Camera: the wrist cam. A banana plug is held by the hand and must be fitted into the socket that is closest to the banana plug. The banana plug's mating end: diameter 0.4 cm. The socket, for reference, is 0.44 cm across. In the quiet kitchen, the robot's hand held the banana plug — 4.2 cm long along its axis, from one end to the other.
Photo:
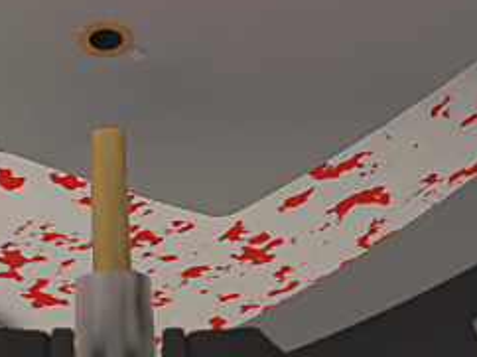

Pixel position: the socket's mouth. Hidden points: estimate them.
[105, 39]
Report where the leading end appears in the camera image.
[107, 131]
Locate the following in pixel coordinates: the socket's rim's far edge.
[106, 50]
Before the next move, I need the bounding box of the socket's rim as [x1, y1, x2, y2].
[88, 28, 123, 50]
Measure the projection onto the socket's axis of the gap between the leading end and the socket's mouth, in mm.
13.6 mm
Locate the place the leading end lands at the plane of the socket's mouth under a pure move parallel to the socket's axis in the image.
[105, 40]
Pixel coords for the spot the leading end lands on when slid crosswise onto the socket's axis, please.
[107, 130]
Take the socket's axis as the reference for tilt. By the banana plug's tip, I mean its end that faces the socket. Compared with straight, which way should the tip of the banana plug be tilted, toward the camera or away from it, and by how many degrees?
Away from the camera, 3.8°
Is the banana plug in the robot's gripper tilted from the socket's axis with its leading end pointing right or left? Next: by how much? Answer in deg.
Left, 0.7 deg
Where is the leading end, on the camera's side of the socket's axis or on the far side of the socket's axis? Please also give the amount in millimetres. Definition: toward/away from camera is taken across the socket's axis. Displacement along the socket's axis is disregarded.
Far side, 0.1 mm
